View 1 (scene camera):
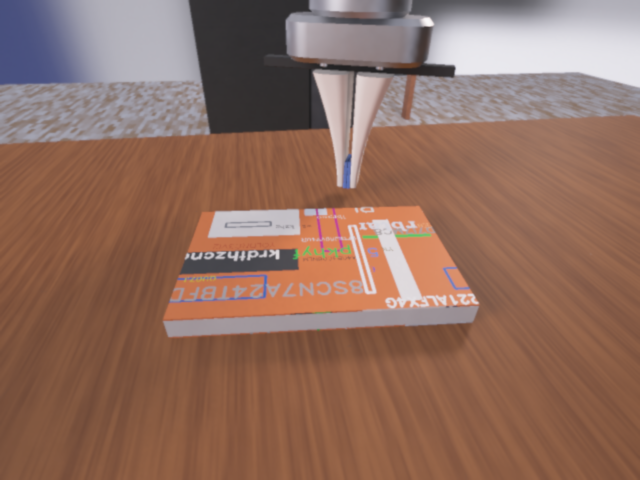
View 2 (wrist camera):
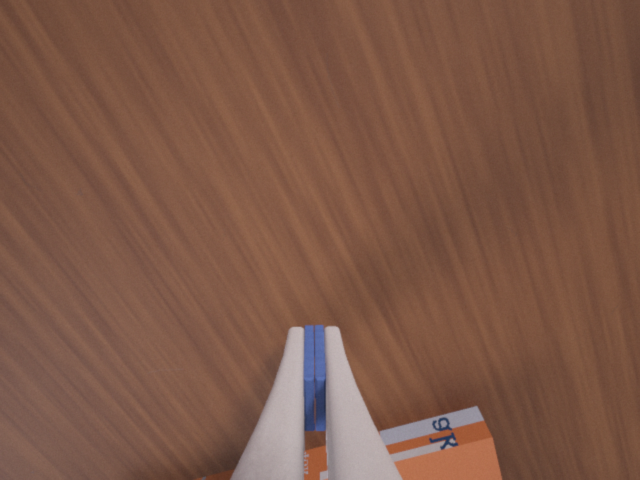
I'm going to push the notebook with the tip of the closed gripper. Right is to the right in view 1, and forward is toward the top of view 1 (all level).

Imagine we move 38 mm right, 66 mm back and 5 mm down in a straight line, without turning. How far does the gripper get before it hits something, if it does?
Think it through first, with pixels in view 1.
Path of the gripper's tip: [348, 184] to [415, 239]
Height above the table: 7 mm to 2 mm
After 40 mm, a finger hits the notebook at [388, 207].
Answer: About 40 mm
